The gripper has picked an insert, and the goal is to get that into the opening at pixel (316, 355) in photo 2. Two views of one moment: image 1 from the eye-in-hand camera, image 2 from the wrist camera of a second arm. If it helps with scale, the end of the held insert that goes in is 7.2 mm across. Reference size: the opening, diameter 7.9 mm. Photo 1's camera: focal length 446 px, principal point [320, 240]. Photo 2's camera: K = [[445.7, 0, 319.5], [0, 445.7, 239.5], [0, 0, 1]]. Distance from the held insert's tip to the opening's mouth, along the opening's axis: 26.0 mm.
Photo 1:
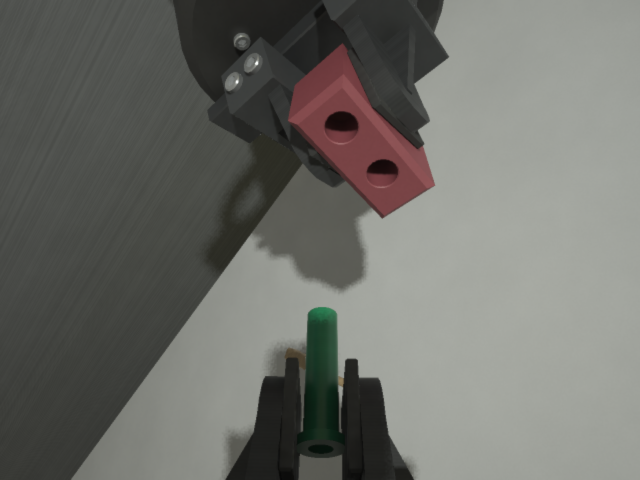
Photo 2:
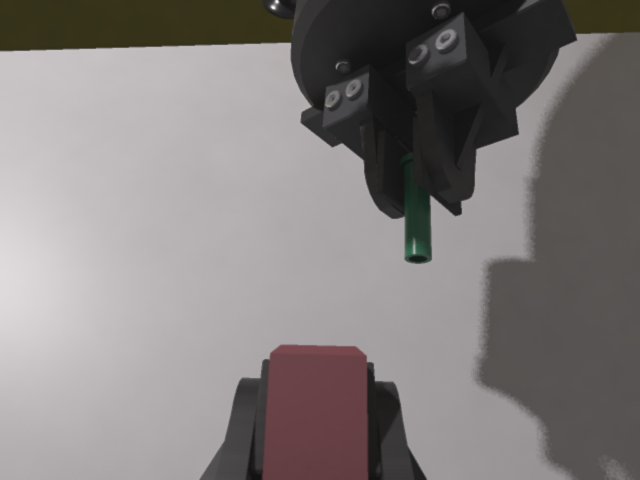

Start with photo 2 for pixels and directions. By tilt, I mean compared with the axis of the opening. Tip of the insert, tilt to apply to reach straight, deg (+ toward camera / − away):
-5°
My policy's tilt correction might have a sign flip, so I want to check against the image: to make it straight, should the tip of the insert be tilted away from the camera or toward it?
The tip should be tilted away from the camera.
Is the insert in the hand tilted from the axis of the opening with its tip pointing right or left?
left
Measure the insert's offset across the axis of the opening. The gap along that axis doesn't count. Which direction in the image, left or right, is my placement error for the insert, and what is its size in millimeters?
Right, 25.1 mm
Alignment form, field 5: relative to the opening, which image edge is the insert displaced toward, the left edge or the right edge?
Right edge
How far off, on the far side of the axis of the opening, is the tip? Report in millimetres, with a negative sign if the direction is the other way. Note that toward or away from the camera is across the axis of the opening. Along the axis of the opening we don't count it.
11.5
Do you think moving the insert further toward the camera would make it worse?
No
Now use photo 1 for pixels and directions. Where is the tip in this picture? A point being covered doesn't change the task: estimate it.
[322, 315]
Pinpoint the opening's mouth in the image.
[382, 173]
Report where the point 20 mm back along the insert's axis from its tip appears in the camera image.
[321, 395]
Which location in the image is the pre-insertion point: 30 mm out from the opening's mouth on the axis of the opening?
[394, 253]
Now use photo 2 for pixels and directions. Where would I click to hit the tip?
[418, 259]
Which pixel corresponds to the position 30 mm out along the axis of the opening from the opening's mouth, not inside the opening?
[319, 231]
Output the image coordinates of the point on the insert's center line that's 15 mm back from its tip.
[417, 208]
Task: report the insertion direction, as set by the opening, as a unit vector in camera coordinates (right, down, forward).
[-0.02, 0.95, -0.32]
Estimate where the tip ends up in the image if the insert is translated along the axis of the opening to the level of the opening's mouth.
[422, 360]
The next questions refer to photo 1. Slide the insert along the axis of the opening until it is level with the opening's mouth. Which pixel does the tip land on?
[324, 245]
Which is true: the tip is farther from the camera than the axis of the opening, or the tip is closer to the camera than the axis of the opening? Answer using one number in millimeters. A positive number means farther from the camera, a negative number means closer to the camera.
22.5
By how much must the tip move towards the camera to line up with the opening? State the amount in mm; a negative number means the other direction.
22.5
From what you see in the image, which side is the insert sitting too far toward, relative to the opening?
The left
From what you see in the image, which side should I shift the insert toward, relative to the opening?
The right
